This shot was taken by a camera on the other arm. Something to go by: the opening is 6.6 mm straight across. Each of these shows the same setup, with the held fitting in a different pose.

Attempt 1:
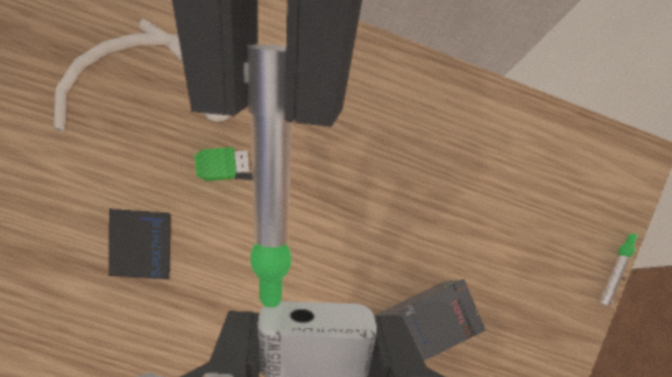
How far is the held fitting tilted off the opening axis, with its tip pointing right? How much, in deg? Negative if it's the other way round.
0

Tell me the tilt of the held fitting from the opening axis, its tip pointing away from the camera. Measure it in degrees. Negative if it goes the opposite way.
0

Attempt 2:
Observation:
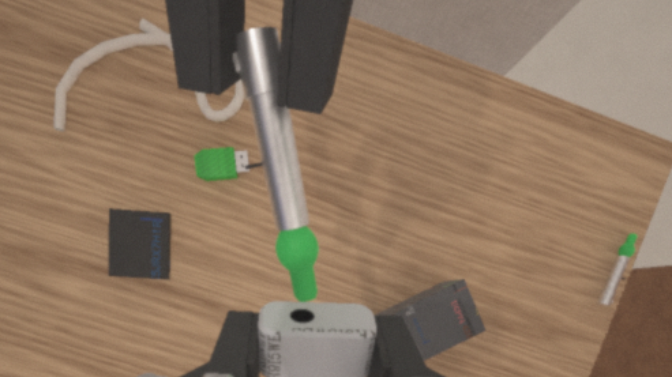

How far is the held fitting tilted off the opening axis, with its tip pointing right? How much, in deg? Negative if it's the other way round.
+14

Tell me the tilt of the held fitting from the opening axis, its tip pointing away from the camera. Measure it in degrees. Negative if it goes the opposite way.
-15

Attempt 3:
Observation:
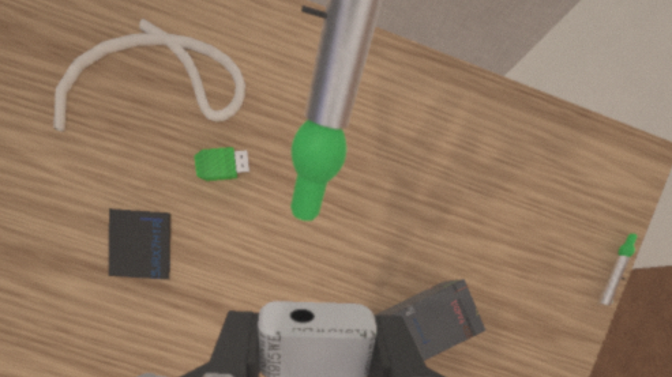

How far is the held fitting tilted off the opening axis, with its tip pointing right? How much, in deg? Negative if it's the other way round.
-10

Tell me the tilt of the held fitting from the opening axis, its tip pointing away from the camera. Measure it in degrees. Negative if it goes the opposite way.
0

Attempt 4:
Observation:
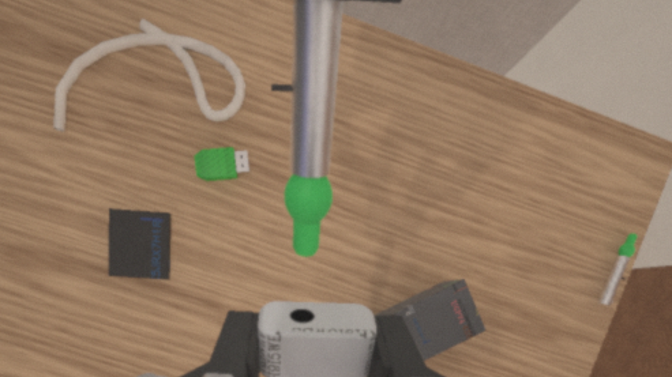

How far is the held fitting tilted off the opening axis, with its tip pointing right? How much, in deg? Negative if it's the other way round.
0

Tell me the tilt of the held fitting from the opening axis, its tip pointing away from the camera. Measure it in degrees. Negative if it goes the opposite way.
0

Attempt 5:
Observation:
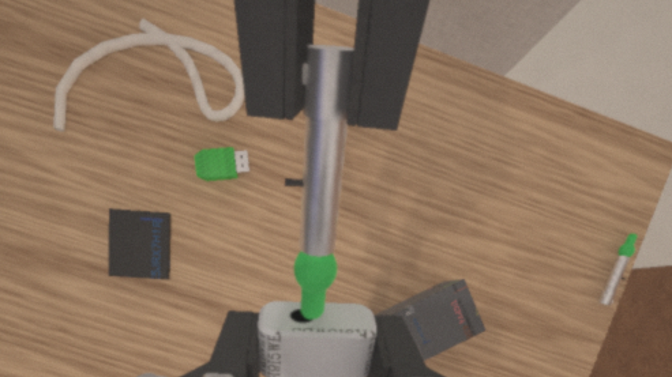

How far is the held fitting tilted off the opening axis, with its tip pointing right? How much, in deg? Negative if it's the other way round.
0

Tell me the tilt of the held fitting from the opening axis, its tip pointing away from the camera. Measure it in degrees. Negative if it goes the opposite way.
-1

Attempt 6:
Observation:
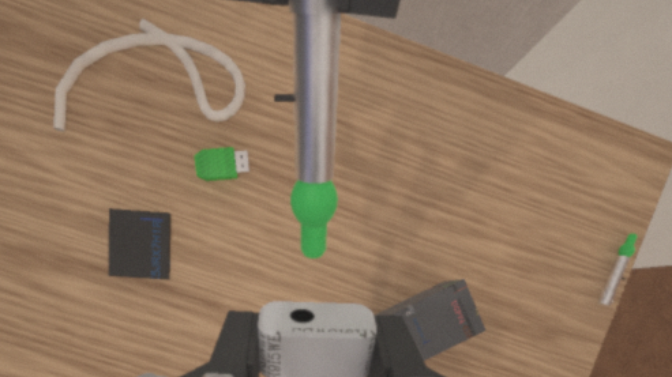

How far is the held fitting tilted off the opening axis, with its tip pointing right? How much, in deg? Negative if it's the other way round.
+3

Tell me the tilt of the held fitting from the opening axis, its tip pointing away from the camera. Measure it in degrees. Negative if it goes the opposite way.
+2

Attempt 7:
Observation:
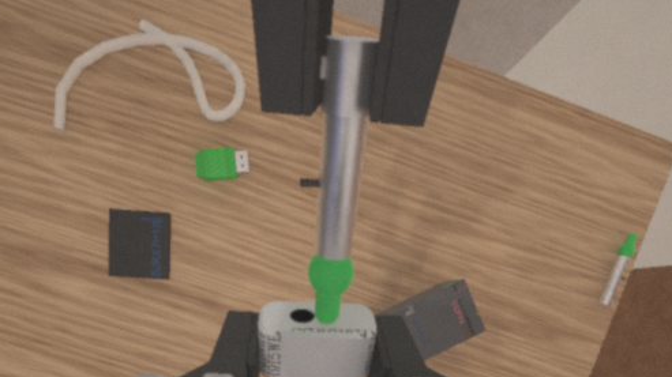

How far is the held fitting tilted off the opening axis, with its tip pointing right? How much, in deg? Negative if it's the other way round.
0

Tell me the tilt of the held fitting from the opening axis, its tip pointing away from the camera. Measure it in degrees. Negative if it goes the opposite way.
0
